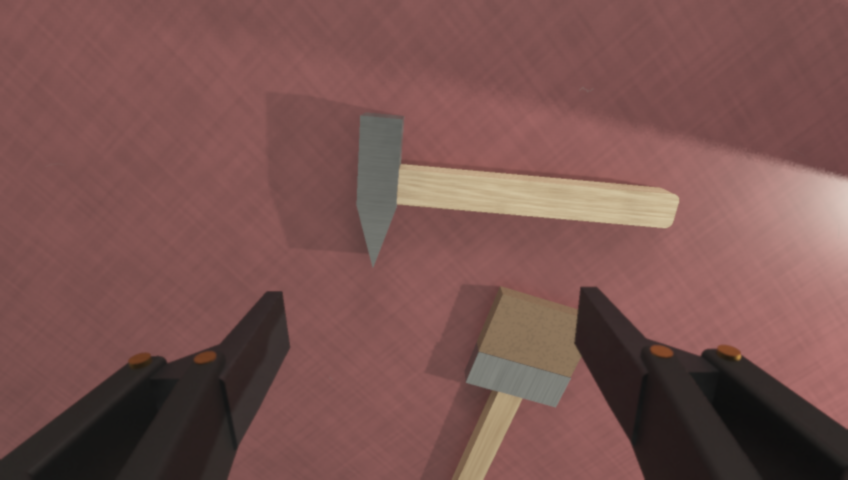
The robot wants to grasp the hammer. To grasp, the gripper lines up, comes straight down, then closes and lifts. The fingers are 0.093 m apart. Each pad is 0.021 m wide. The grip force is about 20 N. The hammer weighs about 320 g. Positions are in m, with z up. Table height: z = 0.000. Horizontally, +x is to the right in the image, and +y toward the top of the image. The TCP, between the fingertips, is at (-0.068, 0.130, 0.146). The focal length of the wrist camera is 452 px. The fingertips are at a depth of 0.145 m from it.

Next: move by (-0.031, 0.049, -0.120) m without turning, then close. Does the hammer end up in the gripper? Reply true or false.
false
